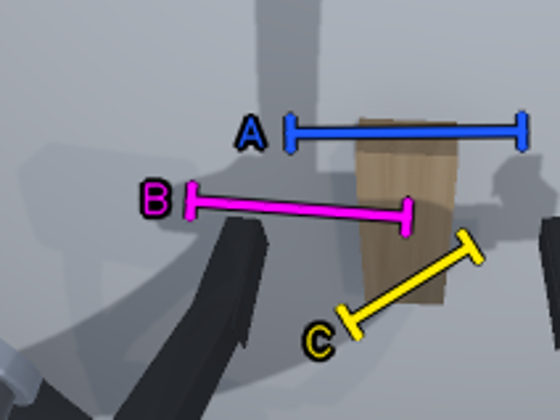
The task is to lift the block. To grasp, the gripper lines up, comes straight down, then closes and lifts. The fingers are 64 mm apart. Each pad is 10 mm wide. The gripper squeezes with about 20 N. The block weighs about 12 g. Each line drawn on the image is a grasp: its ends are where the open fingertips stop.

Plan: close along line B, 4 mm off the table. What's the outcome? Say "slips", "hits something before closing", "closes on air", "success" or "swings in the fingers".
hits something before closing
